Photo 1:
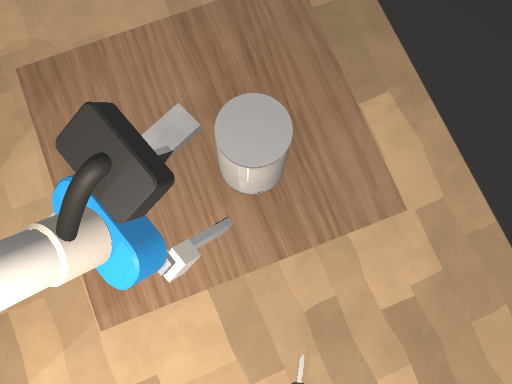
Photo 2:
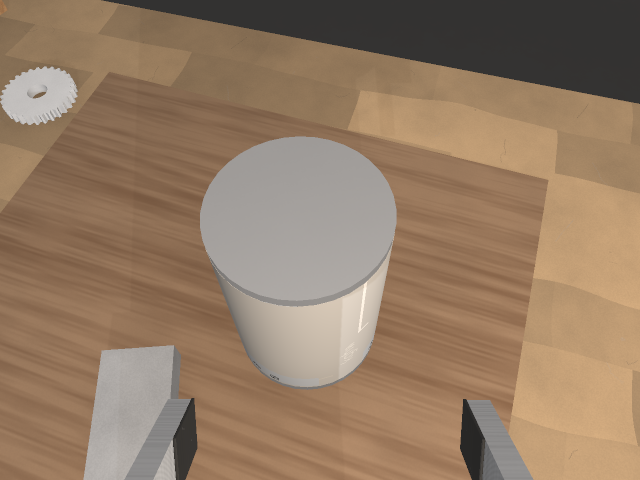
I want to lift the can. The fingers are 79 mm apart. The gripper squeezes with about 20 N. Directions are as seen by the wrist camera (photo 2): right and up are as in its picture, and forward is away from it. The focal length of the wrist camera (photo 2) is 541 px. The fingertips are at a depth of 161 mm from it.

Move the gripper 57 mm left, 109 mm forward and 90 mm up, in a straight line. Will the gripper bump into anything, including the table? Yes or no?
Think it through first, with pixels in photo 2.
Path of the gripper's tip: (328, 423) to (211, 168)
Height above the table: 113 mm to 66 mm
After 57 mm, a finger hits the can at (376, 275).
Answer: Yes
